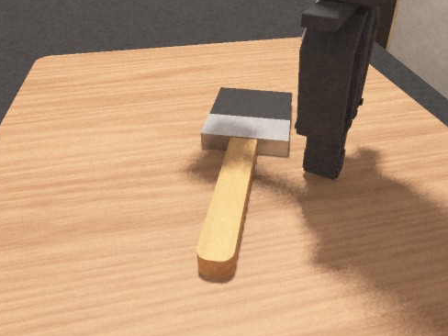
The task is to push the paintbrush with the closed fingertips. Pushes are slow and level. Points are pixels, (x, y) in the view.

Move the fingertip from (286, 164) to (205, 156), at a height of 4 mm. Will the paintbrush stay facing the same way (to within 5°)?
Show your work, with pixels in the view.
In the view, it goes mostly left.
The center of mass is at (245, 140).
The push's line passes below the center of mass.
Pushing left, below the center of mass, turns it clockwise.
Answer: No.
